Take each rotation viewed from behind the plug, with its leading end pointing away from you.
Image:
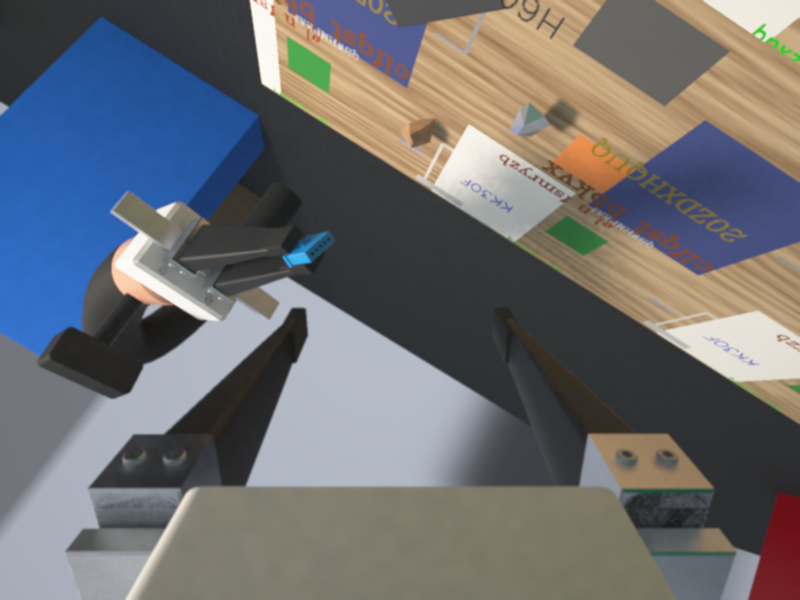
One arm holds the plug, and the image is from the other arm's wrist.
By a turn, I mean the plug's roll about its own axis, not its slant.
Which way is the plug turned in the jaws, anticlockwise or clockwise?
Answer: anticlockwise
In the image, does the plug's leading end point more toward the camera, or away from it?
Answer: toward
